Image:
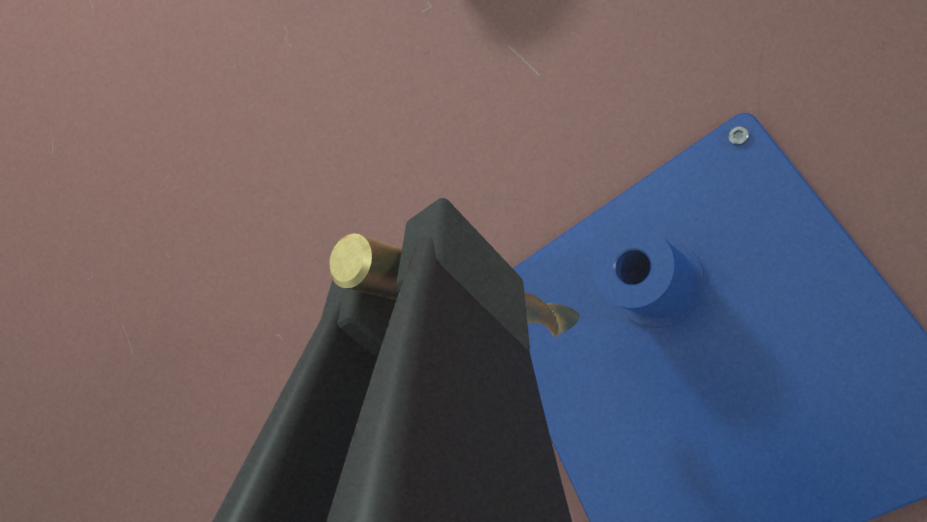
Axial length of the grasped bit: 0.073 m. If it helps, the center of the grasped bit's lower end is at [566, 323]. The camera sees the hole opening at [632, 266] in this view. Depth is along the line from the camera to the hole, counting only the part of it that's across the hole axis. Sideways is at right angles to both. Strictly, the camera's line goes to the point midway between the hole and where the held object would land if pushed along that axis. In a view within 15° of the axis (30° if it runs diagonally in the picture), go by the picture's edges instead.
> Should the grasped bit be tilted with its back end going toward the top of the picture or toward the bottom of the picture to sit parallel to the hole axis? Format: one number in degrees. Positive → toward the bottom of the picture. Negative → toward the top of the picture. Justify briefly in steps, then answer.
Leading end at [566, 323]
50 mm back along its center line: [444, 288]
If it were straight, that would be at [444, 288]
The difference has a component of 0.0 px toward the top of the picture
At about 6.19 px/mm, that's 0.0 / 6.19 = 0.0 mm
Its back end leans asin(0.0 / 50) = 0° that way
Final answer: 0
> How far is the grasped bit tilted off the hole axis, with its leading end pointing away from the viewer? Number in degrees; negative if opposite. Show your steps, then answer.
If it were straight, the grasped bit would be seen about 24° from end-on
It's seen about 24° from end-on
Its back end leans 24 - 24 = 0°
Final answer: 0
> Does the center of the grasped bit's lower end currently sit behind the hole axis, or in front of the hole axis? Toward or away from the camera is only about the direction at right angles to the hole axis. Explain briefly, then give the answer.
Leading end at [566, 323], hole at [632, 266]
Gap along the axis ≈ 2.1 mm
Pushed straight in, it lands at [569, 324]
Its miss has a component of 34.3 px away from the viewer
Scale that way ≈ 4.23 px/mm
Offset = 34.3 / 4.23 = 8.1 mm
Final answer: behind
